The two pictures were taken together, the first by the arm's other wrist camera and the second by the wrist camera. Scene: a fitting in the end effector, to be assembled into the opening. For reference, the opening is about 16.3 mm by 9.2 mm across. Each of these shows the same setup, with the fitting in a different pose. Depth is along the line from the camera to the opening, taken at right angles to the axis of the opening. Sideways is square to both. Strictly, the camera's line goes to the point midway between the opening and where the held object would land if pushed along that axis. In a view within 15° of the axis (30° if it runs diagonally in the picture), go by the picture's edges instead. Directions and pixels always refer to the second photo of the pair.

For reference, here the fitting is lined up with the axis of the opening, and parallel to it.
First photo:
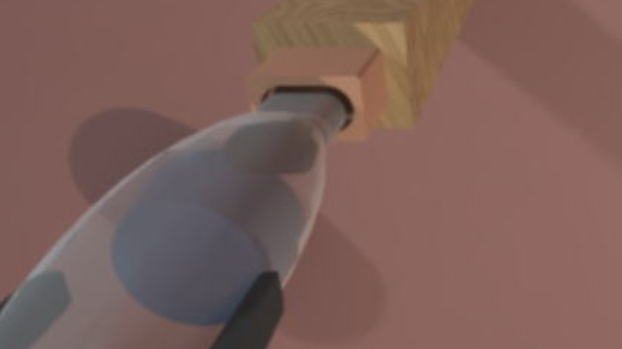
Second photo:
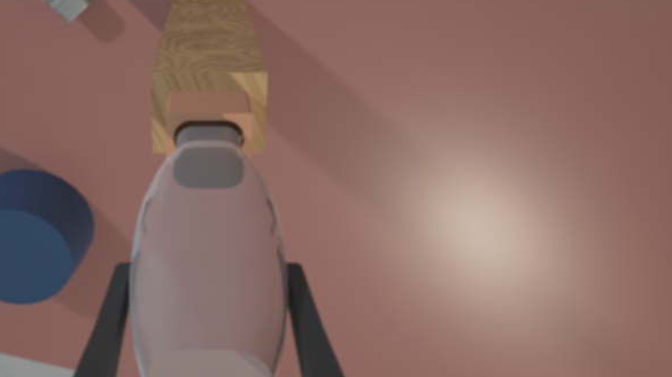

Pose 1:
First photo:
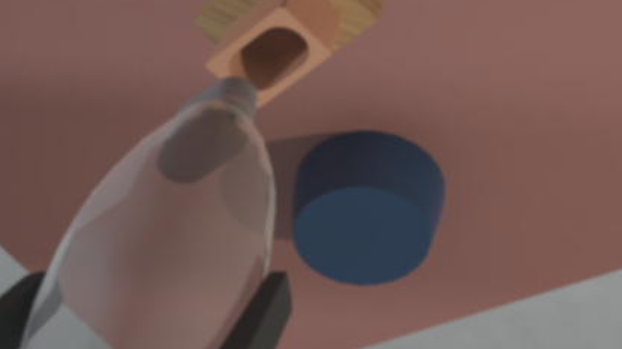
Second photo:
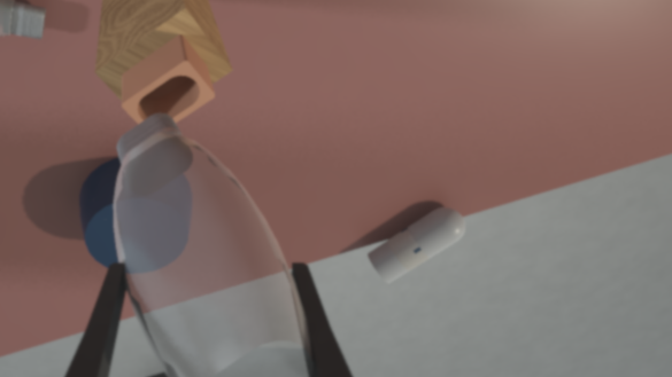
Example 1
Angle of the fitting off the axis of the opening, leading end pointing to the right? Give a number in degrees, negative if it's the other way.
-10
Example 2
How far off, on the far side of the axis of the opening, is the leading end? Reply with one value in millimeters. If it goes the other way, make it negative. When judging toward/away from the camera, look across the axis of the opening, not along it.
+1.2
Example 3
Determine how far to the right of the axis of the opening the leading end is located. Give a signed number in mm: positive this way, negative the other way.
-5.9
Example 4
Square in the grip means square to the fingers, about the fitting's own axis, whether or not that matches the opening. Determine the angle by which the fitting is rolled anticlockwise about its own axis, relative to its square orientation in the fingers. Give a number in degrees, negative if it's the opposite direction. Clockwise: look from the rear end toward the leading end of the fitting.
+31
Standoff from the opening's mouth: 12.7 mm

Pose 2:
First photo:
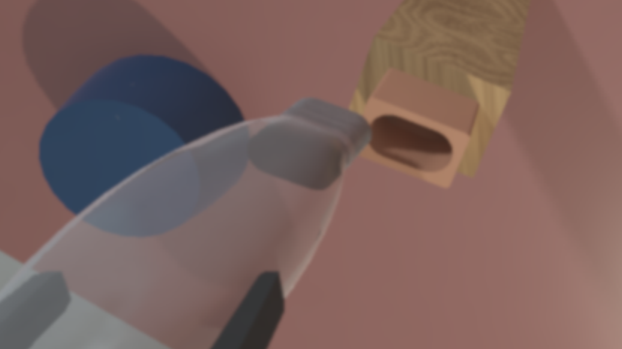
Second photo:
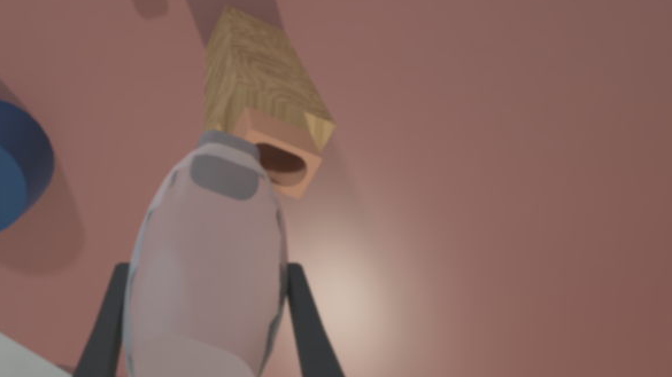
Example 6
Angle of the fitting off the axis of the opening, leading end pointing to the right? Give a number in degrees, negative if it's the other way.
+5
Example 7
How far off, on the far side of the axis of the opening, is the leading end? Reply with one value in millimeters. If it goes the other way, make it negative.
-9.1
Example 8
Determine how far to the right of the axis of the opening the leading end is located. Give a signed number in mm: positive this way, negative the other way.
-10.0
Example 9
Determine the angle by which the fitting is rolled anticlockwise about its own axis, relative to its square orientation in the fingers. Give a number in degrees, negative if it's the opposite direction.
-20
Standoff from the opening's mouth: 5.8 mm

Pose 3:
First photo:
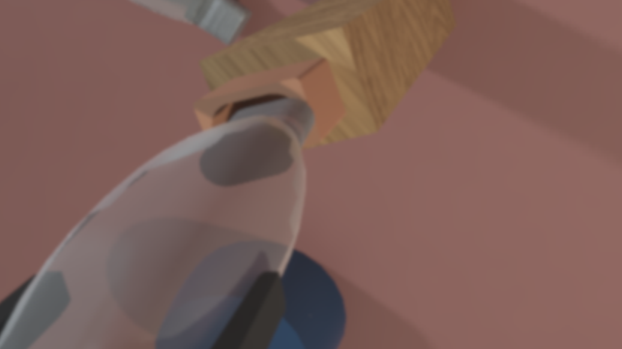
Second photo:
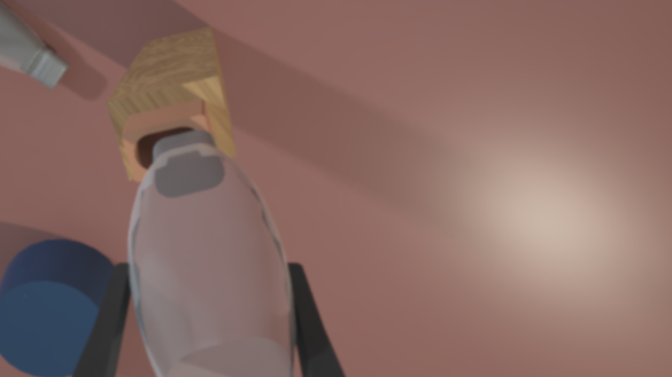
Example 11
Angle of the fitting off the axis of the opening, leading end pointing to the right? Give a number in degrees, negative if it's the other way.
-7
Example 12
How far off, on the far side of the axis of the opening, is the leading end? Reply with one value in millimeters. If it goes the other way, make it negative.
-1.3
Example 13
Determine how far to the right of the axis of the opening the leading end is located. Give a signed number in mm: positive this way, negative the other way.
+3.3
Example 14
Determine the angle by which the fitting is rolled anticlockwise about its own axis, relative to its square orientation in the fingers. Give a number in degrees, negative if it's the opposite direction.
+12
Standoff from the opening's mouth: 1.2 mm

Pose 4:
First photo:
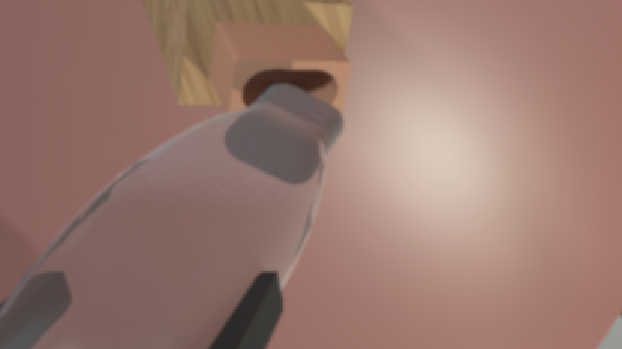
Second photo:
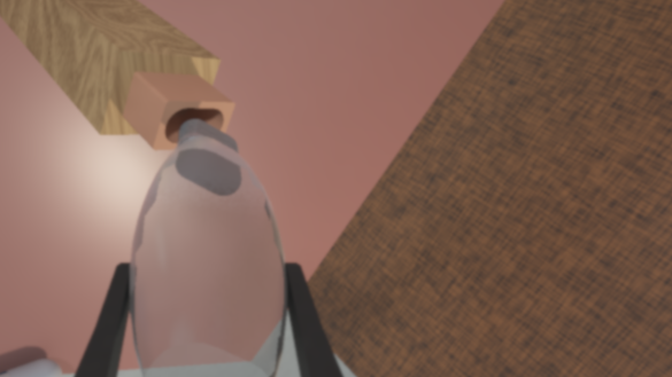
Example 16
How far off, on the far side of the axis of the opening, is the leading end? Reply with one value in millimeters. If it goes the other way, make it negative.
+1.8
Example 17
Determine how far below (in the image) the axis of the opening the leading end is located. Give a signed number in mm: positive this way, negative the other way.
+0.4
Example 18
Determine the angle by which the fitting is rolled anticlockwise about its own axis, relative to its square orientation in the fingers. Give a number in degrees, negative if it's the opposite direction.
-31
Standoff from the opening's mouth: 4.4 mm
